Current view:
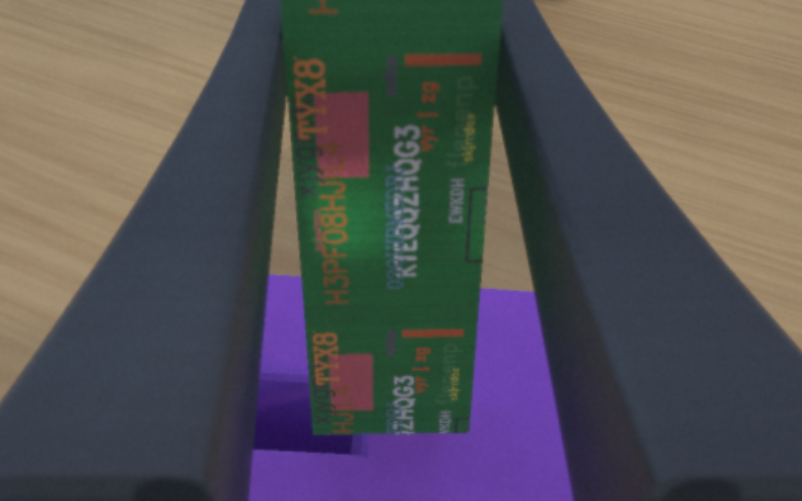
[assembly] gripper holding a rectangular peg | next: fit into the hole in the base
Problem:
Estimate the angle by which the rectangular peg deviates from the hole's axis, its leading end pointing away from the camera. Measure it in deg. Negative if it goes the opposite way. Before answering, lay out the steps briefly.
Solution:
If it were straight, the rectangular peg would be seen about 36° from end-on
It's seen about 36° from end-on
Its rear end leans 36 - 36 = 0°
Final answer: 0
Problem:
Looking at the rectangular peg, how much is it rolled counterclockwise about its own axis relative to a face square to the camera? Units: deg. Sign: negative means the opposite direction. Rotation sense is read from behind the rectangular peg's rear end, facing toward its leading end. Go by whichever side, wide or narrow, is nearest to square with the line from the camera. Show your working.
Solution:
Across its leading end, its midline runs from (321, 405) to (458, 403)
Square to the camera, that would run from (321, 403) to (458, 405)
So it's rolled about 2° counterclockwise
Final answer: 2
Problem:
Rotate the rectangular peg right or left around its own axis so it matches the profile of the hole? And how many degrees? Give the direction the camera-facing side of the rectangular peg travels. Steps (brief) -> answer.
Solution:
Across its leading end, its midline runs from (321, 405) to (458, 403)
Matched to the hole, that would run from (321, 405) to (458, 403)
So it's rolled about 0°
Final answer: 0 degrees
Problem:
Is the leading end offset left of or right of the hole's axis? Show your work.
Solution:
Leading end at (389, 404), hole at (287, 411)
Gap along the axis ≈ 9.3 mm
Pushed straight in, it lands at (384, 434)
Its miss has a component of 98.8 px right
Scale that way ≈ 5.2 px/mm
Offset = 98.8 / 5.2 = 19.0 mm
Final answer: right
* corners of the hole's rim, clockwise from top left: (217, 374), (361, 382), (362, 452), (206, 443)
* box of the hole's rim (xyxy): [206, 374, 362, 452]
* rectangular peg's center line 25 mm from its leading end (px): (389, 309)
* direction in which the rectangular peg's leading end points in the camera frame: [0.02, 0.87, 0.50]
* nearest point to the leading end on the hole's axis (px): (290, 381)
